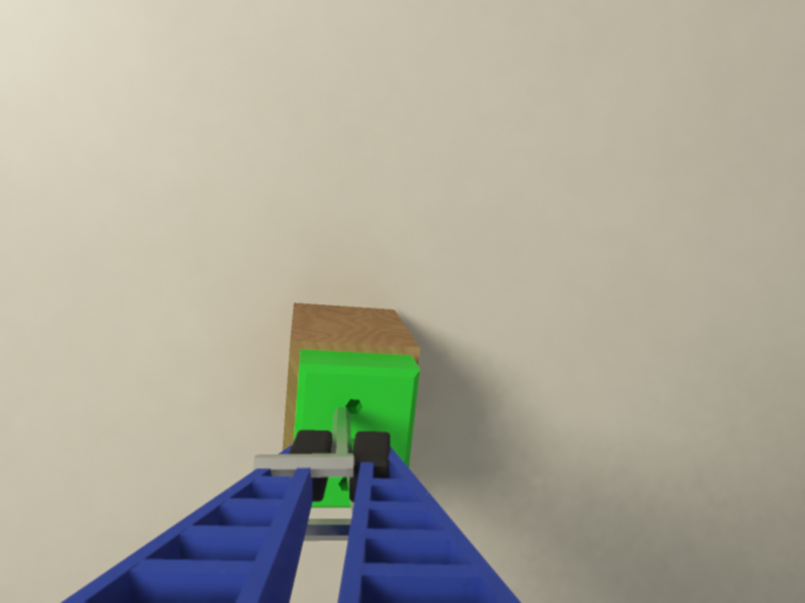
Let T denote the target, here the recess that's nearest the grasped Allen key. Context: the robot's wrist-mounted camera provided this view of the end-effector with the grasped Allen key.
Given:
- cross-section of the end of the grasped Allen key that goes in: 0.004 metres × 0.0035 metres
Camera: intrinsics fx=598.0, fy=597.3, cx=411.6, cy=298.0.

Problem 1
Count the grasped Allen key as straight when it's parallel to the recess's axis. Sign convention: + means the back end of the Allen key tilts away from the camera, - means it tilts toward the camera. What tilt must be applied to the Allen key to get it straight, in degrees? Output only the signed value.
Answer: +11

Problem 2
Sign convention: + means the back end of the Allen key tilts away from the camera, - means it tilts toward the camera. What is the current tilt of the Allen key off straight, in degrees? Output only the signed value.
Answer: -11

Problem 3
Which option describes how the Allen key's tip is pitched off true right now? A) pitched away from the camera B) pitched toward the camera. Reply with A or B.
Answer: A

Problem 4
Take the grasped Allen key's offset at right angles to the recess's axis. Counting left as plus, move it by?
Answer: -3.3 mm

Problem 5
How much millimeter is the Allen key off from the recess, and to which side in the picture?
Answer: 3.3 mm to the left
